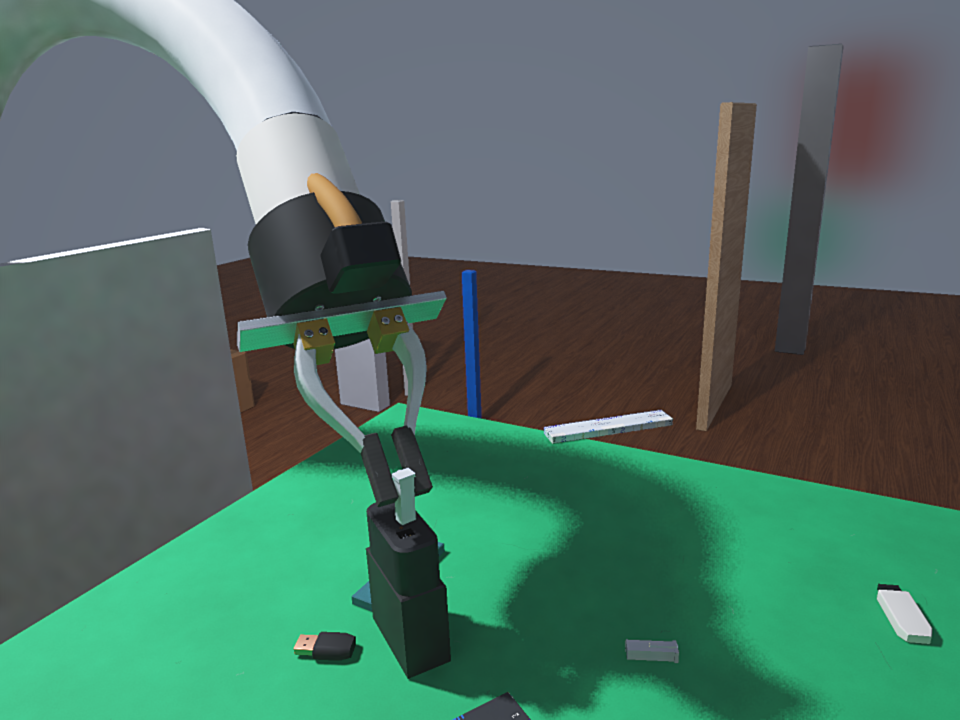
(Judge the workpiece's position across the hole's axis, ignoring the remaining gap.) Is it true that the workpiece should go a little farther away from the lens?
Yes
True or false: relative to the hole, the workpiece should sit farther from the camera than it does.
True
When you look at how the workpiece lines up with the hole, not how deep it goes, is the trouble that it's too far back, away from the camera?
No
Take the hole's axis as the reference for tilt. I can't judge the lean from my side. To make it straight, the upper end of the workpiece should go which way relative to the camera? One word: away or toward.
away
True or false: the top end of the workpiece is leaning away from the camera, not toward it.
False
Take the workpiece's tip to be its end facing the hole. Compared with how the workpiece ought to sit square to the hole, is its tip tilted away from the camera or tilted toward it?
Away from the camera
